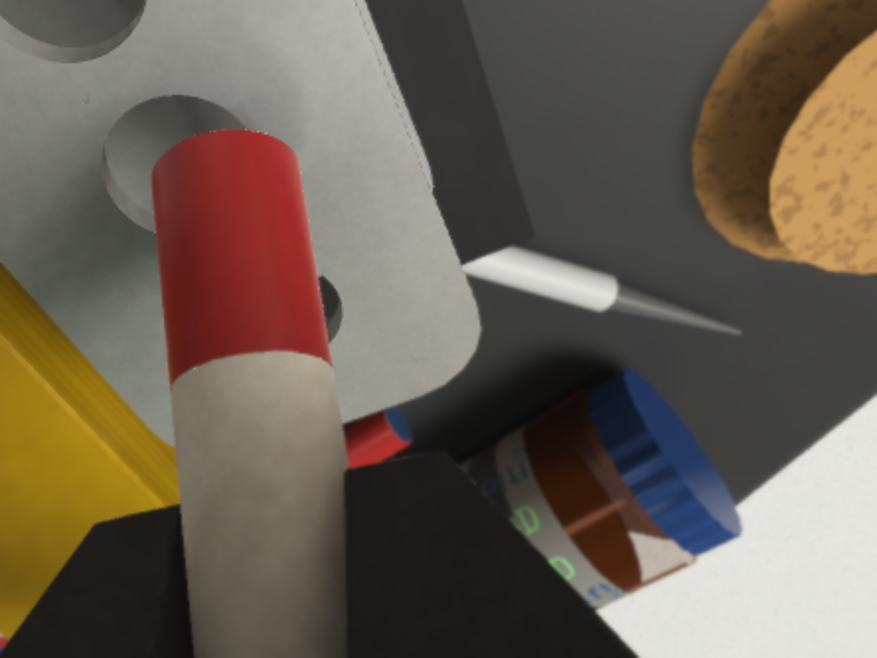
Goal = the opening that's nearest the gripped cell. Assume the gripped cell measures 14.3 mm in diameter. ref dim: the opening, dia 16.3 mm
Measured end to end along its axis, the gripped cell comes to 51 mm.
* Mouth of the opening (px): (182, 171)
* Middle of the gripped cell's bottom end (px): (225, 173)
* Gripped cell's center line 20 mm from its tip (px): (250, 366)
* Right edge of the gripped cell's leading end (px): (298, 170)
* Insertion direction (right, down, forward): [-0.05, -0.70, 0.71]
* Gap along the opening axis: 4.8 mm
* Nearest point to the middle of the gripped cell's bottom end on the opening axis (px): (180, 196)
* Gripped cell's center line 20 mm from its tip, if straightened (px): (224, 304)
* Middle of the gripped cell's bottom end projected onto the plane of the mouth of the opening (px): (225, 149)
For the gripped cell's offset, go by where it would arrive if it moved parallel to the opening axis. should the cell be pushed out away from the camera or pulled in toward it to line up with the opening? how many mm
pushed out away from the camera, 2.8 mm
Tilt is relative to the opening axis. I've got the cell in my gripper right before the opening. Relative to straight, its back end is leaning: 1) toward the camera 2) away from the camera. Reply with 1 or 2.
2
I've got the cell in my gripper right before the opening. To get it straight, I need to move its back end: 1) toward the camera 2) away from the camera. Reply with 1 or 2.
1
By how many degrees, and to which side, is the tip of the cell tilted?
7.8° to the left
